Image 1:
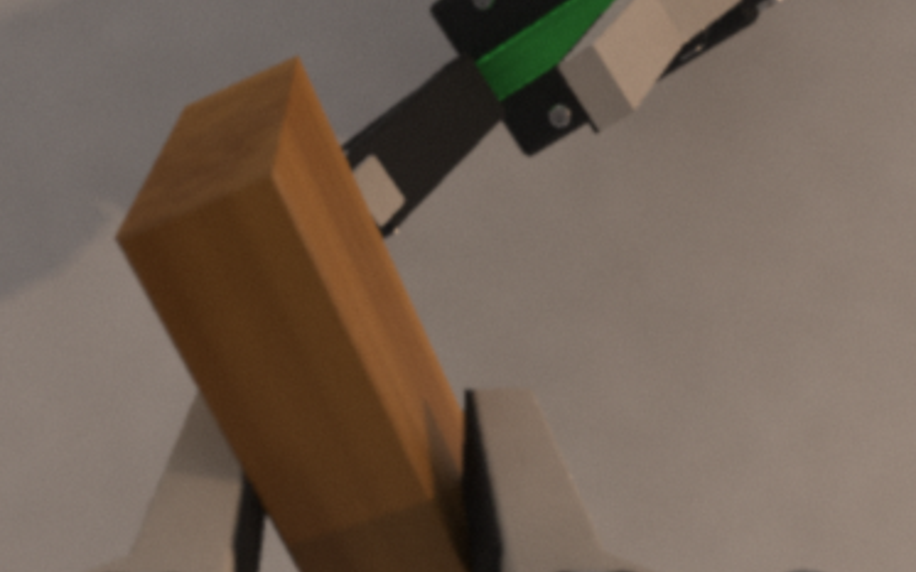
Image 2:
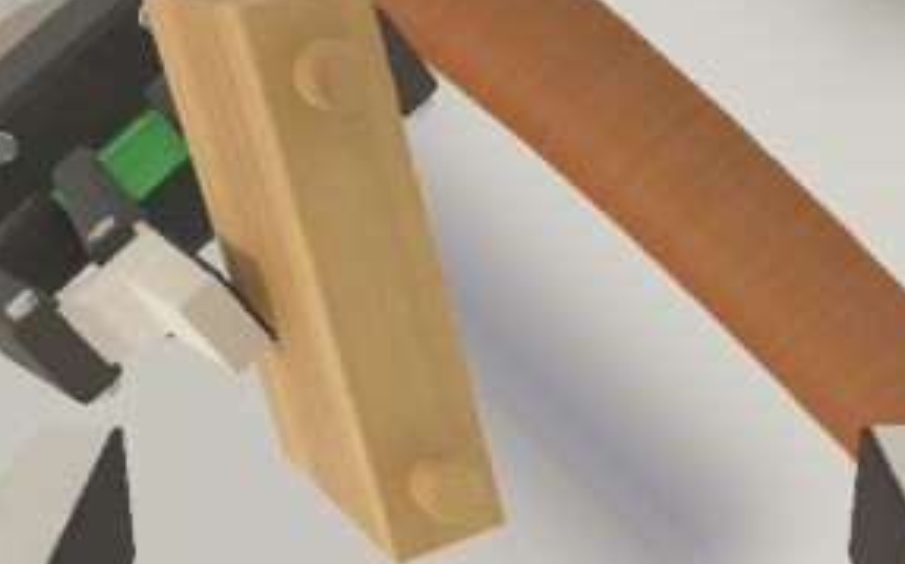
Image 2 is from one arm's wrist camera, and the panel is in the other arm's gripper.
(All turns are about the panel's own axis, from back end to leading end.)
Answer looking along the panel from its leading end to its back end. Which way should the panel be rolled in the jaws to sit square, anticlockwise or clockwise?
Anticlockwise

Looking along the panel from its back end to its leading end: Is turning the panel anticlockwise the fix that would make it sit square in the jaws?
No
